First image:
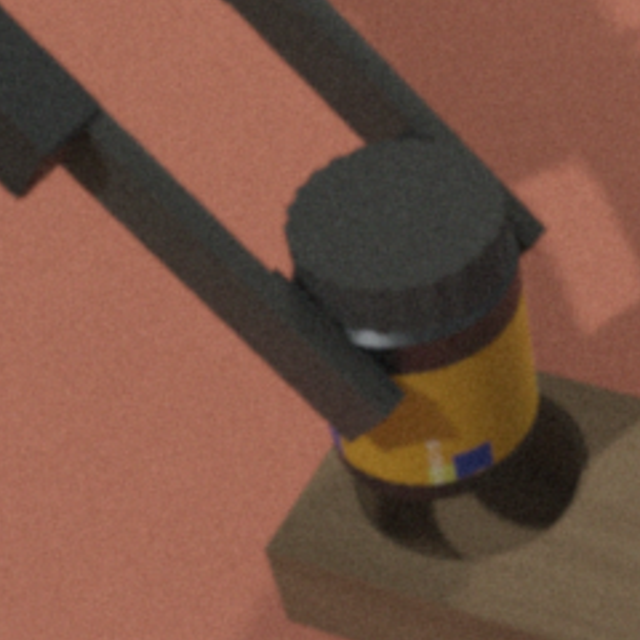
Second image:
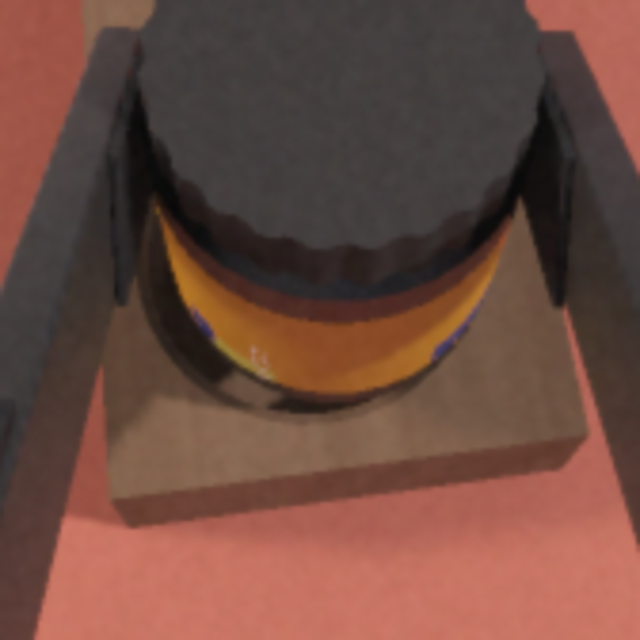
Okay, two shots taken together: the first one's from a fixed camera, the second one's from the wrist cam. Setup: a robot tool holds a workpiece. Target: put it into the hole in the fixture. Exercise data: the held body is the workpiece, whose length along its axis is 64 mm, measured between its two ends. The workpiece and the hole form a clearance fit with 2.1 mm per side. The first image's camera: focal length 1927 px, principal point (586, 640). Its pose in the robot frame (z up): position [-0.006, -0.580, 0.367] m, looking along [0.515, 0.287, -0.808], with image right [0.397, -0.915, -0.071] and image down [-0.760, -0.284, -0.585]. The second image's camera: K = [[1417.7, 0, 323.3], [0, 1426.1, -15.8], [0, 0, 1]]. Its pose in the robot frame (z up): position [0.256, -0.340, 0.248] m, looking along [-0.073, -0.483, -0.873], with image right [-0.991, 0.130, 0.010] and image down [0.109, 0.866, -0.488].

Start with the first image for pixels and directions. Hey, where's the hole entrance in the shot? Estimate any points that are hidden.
(471, 467)
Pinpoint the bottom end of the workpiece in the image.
(436, 426)
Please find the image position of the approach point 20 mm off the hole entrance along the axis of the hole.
(460, 409)
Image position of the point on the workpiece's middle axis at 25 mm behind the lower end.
(421, 349)
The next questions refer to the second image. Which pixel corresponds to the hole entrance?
(307, 247)
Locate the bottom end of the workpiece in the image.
(332, 244)
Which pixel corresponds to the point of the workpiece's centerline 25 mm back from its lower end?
(335, 183)
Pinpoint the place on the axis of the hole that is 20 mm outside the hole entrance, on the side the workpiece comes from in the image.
(307, 203)
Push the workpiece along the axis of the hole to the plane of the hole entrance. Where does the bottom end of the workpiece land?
(330, 276)
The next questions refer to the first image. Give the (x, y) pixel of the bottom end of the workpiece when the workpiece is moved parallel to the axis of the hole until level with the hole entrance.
(445, 471)
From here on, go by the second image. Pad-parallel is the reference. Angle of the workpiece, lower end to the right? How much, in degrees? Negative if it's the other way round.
0
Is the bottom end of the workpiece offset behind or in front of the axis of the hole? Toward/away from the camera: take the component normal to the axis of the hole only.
In front
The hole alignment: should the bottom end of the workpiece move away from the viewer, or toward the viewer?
Away
